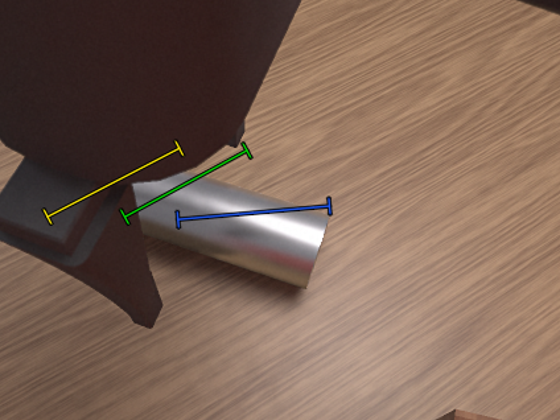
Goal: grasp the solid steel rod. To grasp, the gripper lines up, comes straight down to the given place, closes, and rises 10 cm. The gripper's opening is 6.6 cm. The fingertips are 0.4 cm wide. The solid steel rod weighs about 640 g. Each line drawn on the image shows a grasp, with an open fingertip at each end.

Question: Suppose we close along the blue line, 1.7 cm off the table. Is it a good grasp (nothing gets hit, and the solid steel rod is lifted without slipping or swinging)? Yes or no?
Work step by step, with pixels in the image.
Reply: Open fingertips: (178, 219) and (329, 206)
Way in: a finger hits the solid steel rod at (171, 195).
Answer: No
